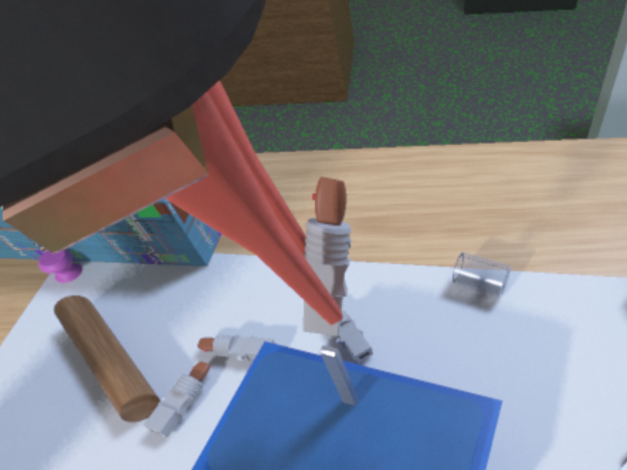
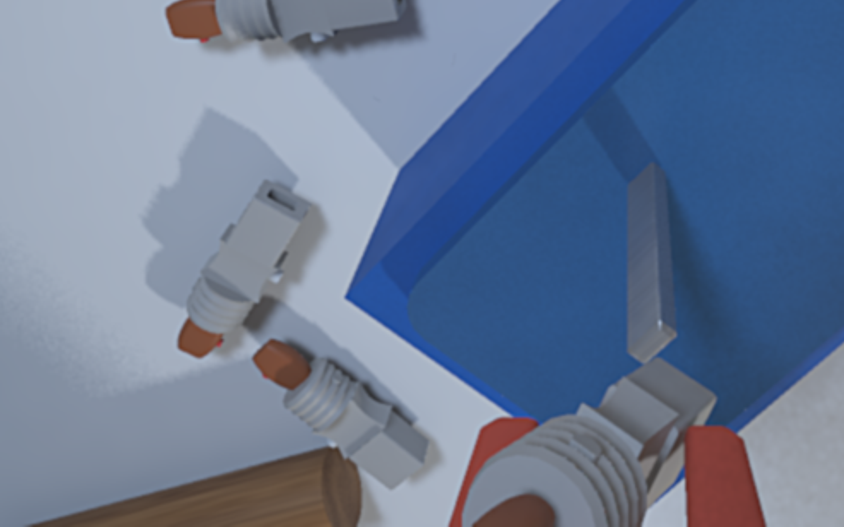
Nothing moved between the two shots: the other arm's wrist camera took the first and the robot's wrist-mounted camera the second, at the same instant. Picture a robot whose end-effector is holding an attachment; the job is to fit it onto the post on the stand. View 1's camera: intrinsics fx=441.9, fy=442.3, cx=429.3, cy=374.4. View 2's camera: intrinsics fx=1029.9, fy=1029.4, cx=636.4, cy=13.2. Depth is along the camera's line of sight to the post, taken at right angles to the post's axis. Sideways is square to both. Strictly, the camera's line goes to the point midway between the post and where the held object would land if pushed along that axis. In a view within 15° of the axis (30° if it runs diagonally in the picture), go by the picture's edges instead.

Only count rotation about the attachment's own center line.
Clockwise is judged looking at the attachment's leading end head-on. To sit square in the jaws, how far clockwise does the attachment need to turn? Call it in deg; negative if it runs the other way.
24.5

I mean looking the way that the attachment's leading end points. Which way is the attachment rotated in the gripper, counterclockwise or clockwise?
Clockwise

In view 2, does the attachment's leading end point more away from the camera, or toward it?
Away

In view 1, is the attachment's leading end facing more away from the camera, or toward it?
Away

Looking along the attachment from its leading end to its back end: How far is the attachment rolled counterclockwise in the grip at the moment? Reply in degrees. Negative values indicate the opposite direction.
24.5
